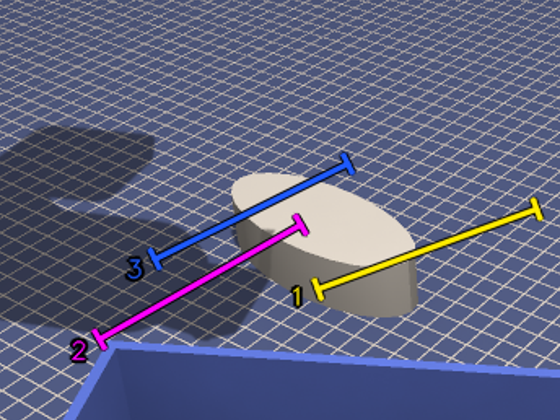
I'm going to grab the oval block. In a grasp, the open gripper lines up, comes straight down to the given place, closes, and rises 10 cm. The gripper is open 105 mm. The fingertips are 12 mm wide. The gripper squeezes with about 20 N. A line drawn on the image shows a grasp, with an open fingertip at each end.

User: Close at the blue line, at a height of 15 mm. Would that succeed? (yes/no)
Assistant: yes
